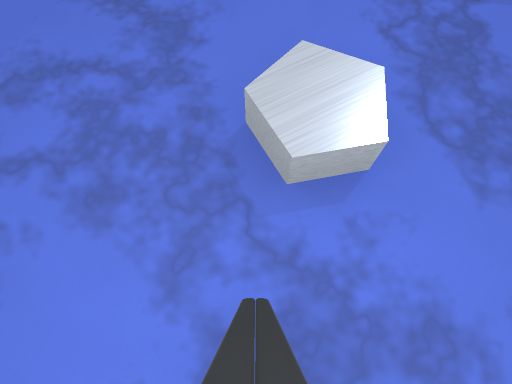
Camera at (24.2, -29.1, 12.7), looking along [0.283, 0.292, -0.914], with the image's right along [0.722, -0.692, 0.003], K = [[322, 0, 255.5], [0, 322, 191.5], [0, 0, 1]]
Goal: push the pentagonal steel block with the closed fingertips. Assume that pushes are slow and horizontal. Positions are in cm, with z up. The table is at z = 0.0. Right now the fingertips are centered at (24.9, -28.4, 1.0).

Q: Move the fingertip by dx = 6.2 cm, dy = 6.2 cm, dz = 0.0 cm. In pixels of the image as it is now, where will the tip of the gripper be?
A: (259, 100)

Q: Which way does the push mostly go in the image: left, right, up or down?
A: up

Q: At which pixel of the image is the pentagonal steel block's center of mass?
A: (317, 113)

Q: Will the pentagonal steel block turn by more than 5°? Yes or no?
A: Yes
